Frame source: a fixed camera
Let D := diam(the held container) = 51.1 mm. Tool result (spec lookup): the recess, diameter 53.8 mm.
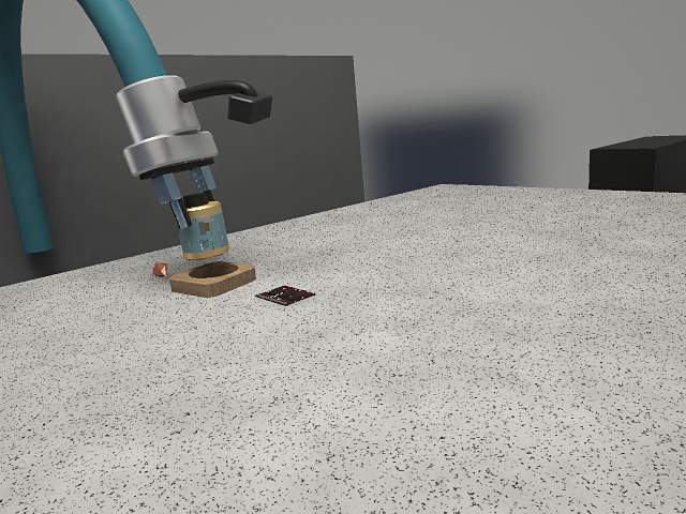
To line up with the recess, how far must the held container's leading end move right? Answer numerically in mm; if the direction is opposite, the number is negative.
+4
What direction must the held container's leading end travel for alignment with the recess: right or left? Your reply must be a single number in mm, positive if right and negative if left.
+4
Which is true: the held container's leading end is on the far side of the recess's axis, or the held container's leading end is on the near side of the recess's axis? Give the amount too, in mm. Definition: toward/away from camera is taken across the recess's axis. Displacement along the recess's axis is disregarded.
Hard to tell from this view: probably between 21 mm to the far side and 41 mm to the far side. A closer look or another angle would help.
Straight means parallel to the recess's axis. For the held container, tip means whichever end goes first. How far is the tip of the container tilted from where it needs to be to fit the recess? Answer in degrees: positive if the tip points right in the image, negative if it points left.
+2.6°
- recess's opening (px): [213, 270]
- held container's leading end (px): [207, 254]
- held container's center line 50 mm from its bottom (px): [198, 211]
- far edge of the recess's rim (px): [212, 265]
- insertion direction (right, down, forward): [0.09, 0.96, 0.25]
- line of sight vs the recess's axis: 75.6°
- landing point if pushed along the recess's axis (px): [208, 265]
